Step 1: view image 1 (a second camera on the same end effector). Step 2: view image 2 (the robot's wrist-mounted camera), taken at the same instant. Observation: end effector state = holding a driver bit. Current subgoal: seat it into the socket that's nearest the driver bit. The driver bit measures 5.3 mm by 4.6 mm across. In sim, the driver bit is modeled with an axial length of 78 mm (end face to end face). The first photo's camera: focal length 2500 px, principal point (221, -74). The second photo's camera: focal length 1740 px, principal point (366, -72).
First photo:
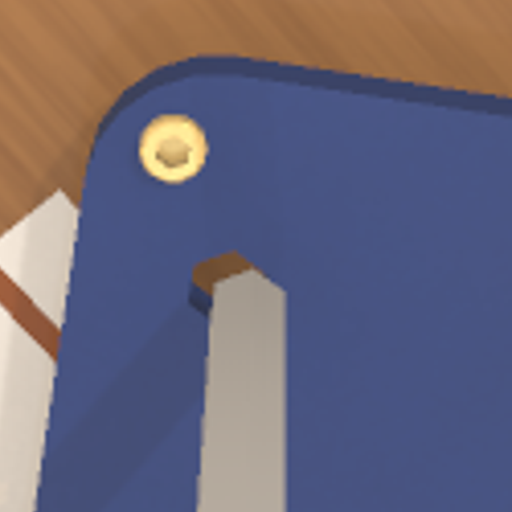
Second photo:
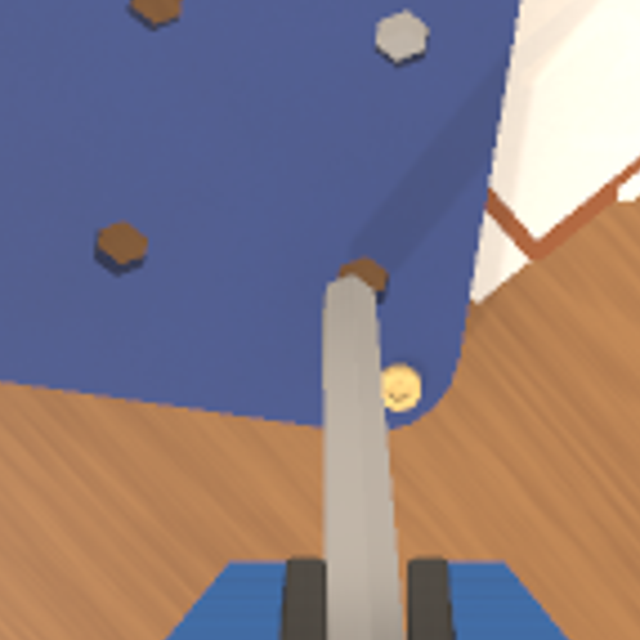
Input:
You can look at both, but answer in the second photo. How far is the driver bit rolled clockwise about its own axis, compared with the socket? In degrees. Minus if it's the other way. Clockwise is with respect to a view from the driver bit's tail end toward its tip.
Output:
-1

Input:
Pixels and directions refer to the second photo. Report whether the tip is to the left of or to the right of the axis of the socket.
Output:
Left
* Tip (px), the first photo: (247, 303)
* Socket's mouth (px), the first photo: (227, 289)
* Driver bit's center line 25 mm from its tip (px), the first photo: (240, 493)
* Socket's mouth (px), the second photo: (362, 284)
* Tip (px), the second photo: (348, 299)
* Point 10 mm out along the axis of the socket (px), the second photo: (363, 321)
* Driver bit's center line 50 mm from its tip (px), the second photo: (359, 557)
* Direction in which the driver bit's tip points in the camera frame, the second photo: [-0.03, -0.14, 0.99]
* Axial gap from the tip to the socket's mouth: 3.1 mm
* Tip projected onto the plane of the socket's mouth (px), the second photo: (348, 288)
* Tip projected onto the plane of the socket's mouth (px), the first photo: (247, 283)

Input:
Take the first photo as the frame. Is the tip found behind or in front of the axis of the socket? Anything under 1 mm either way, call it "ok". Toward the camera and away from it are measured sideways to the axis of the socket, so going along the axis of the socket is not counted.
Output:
ok

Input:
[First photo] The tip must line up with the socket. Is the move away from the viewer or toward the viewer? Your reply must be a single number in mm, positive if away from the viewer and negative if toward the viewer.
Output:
0.4
